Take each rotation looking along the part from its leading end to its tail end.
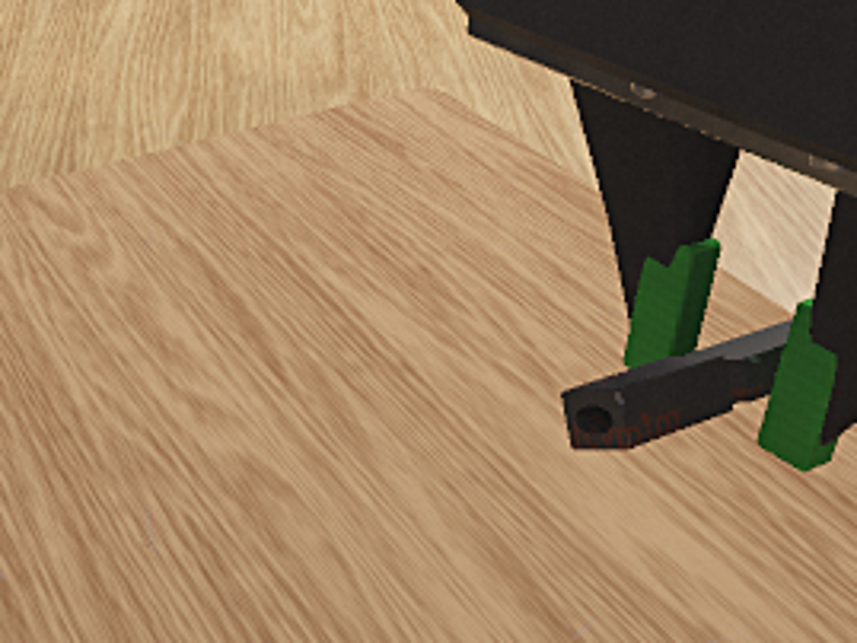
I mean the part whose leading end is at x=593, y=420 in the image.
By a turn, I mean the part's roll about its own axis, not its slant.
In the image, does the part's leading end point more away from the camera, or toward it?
toward
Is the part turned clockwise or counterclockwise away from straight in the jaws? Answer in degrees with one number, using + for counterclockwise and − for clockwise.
29
